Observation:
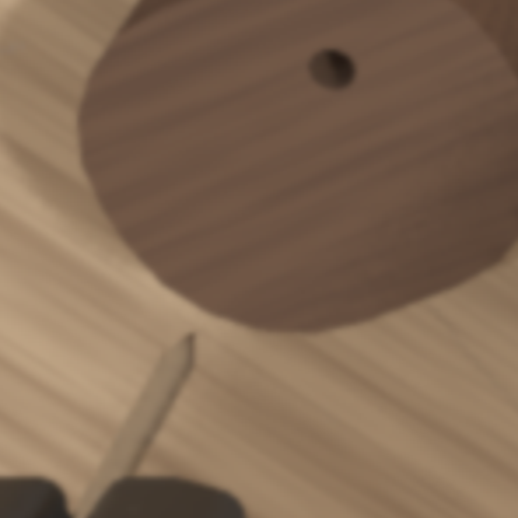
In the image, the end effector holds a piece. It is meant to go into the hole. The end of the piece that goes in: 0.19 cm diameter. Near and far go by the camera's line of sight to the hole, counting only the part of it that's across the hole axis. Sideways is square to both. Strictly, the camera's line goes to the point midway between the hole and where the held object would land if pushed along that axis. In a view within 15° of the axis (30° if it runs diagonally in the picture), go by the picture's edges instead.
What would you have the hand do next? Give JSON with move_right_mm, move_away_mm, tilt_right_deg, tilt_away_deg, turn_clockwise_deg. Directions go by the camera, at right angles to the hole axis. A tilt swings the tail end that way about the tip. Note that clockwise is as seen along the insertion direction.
{"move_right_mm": -0.2, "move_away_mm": -0.4, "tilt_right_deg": 0, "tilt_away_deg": 0, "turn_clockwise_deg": 0}
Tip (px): [192, 334]
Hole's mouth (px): [332, 69]
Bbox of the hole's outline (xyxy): [308, 48, 356, 90]
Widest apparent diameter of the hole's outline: 48 px
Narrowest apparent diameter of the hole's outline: 40 px
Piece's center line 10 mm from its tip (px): [133, 441]
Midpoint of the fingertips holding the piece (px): [88, 509]
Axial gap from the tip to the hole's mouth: 28.8 mm
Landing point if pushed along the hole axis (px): [332, 75]
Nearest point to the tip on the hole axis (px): [192, 327]
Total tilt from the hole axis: 0°
